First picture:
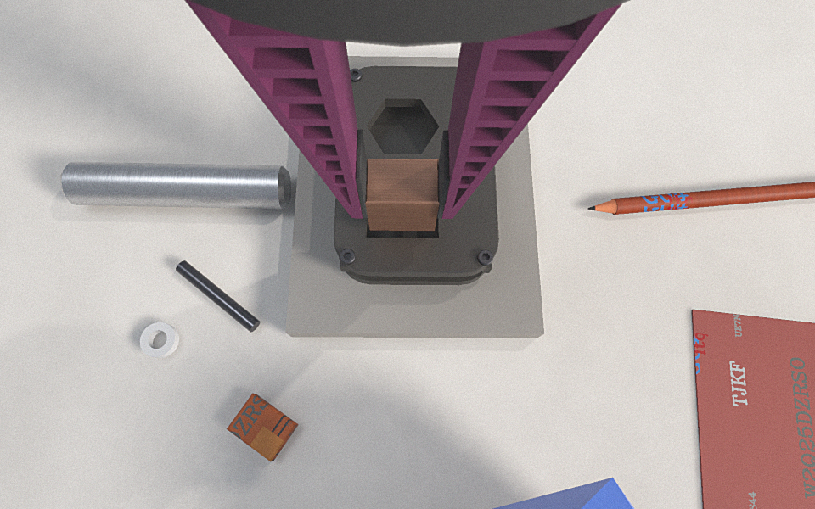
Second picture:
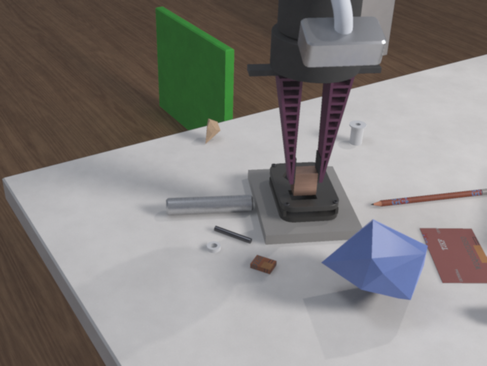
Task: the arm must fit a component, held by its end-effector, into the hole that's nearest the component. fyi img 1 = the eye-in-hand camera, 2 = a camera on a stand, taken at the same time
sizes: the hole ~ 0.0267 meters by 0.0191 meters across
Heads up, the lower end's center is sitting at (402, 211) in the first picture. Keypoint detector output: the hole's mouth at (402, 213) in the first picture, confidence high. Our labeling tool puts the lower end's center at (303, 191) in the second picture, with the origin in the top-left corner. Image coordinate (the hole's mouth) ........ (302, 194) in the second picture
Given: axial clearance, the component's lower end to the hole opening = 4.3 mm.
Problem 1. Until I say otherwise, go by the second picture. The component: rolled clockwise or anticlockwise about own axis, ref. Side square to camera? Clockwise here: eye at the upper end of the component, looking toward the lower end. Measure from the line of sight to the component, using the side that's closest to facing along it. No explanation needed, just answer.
Anticlockwise
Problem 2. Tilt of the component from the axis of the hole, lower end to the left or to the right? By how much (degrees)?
0 degrees
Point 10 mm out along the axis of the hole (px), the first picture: (402, 202)
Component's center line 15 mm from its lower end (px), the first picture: (402, 193)
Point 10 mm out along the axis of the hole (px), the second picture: (303, 186)
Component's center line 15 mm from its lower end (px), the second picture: (304, 178)
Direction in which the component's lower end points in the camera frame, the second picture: [-0.03, 0.85, 0.53]
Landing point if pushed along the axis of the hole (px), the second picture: (302, 195)
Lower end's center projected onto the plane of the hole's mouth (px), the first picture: (402, 215)
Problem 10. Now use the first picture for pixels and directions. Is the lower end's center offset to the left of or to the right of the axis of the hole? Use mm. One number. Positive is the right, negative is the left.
0
